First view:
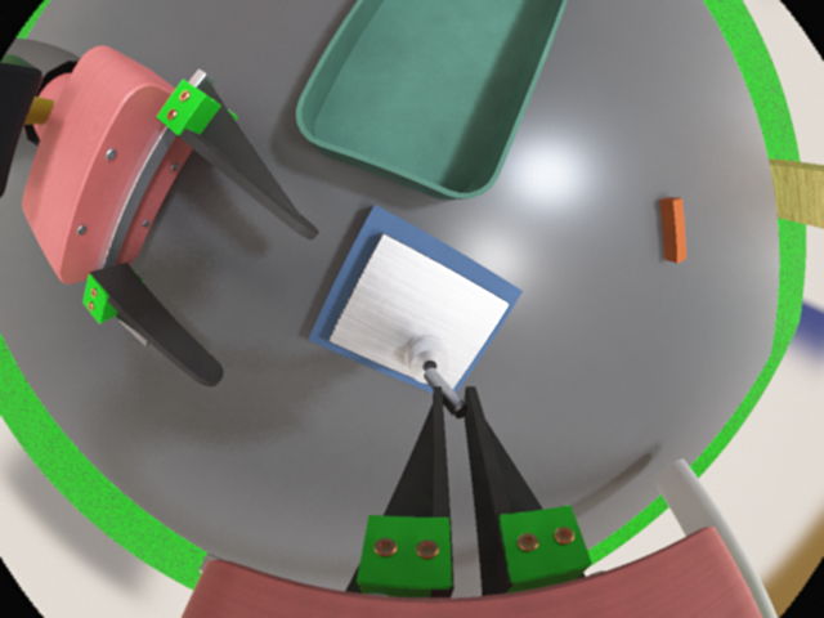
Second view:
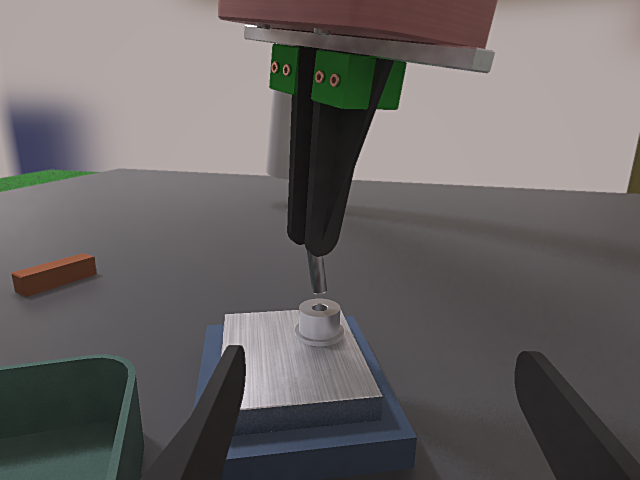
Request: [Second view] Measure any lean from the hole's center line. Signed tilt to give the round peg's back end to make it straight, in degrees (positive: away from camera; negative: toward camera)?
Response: -9°
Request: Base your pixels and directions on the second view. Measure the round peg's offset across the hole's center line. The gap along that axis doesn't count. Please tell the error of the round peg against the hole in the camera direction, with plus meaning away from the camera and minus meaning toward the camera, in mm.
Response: -1.9 mm
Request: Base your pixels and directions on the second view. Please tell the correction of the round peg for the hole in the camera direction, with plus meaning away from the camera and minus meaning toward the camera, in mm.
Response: +1.9 mm
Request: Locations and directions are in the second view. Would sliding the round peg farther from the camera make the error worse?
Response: No
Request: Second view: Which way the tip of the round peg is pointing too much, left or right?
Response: It points too much to the right.
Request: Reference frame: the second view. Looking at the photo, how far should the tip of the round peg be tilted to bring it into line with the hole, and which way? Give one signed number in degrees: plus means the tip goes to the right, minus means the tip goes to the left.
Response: -8°
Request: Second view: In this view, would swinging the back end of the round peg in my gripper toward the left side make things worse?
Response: Yes
